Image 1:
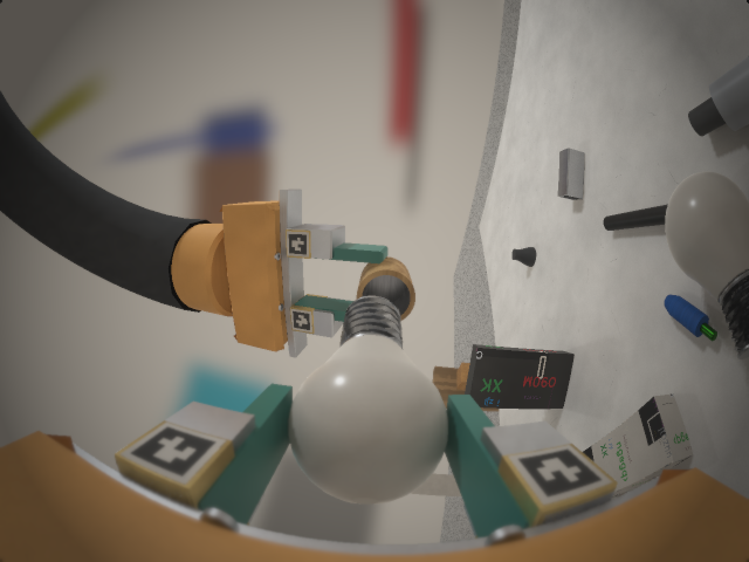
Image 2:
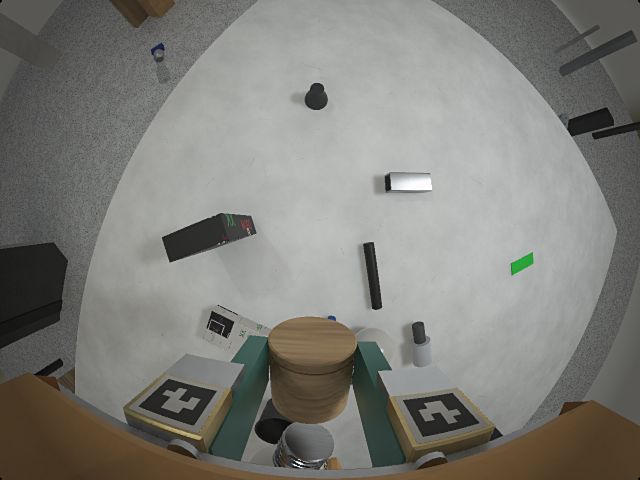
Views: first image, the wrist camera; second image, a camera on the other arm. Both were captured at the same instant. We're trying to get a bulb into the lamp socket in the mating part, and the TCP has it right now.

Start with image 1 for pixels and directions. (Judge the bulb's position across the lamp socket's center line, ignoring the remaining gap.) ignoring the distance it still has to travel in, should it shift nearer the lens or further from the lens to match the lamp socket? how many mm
further from the lens, 1.2 mm

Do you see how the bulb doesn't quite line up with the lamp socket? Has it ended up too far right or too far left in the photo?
It's ended up too far left.

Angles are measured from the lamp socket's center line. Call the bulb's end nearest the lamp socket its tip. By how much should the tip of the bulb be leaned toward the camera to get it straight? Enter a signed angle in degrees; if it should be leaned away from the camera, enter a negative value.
-14°

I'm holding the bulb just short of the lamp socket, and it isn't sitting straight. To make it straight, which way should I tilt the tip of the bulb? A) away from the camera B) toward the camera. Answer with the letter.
A

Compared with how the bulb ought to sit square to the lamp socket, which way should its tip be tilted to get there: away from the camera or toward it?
Away from the camera
